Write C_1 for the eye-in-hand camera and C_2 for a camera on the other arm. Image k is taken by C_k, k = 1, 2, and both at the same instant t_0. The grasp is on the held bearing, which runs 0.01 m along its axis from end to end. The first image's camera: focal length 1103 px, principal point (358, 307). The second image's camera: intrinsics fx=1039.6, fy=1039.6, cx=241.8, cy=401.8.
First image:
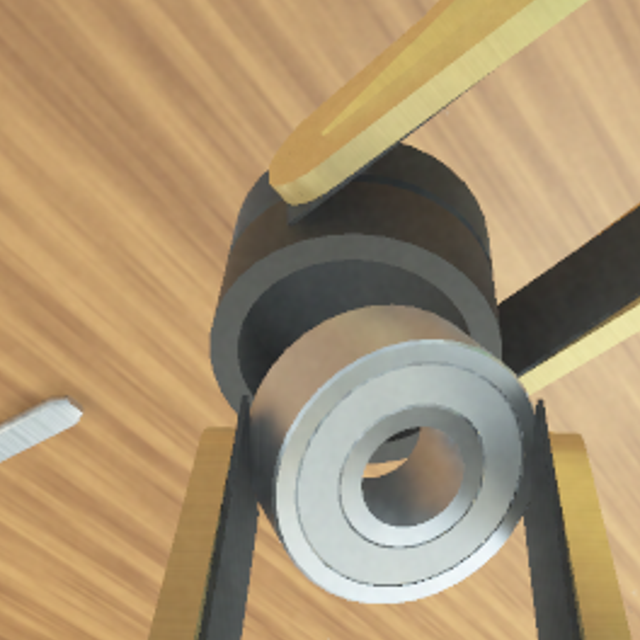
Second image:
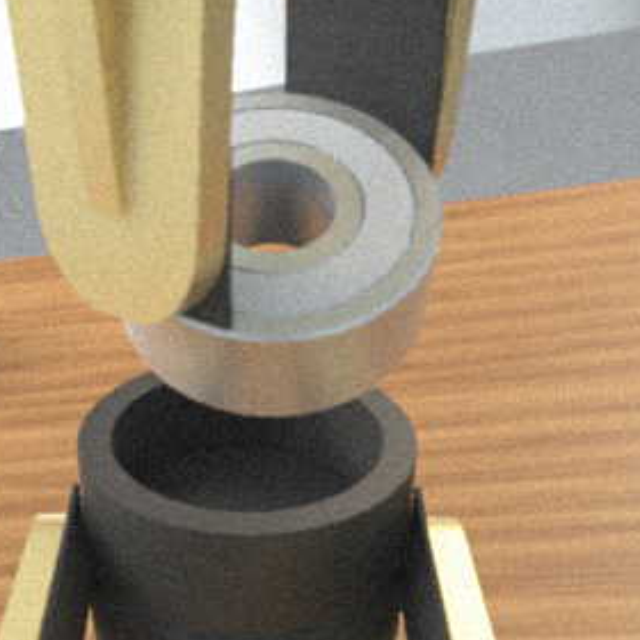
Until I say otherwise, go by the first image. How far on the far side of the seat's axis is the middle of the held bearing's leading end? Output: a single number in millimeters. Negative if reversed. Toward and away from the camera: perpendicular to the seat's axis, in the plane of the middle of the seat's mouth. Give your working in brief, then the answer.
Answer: The first image: leading end at (374, 431), seat at (355, 358)
The second image: leading end at (272, 287), seat at (247, 432)
Let g be the gap along the axis, d the offset away from the first image's camera, and s the offset to the right in the first image
s ≈ 2.3 mm
In the first image it looks 7.1 mm out along the axis: 0.62 g + 0.78 d - 0.01 s = 7.1
In the second image it looks 2.1 mm across the axis (right is positive): -0.75 d - 0.66 s = 2.1
Solving: g = 17.6 mm, d = -4.8 mm
So: -4.8
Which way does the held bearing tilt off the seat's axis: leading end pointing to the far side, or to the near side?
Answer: far side
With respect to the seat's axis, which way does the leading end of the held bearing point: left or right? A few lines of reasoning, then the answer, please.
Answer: Leading end at (374, 431)
10 mm back along its center line: (413, 477)
If it were straight, that would be at (371, 506)
The difference has a component of 39.7 px right
At about 11.13 px/mm, that's 39.7 / 11.13 = 3.6 mm
Its tail end leans asin(3.6 / 10) = 21° that way, so its leading end points left
So: left
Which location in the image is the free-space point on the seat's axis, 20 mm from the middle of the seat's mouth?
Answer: (348, 484)
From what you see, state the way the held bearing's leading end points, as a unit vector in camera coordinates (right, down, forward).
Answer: [-0.34, -0.31, 0.89]
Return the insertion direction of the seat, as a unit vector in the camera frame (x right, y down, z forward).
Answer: [0.03, -0.58, 0.81]
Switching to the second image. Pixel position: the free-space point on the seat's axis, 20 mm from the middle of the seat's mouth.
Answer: (248, 239)
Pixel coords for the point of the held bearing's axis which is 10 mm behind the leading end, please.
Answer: (273, 205)
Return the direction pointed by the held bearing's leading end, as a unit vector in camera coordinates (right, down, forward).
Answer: [0.02, 0.55, 0.84]
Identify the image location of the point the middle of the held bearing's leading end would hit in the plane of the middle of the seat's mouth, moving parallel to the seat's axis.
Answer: (269, 459)
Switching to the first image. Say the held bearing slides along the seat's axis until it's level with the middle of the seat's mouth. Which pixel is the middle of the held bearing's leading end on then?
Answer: (377, 325)
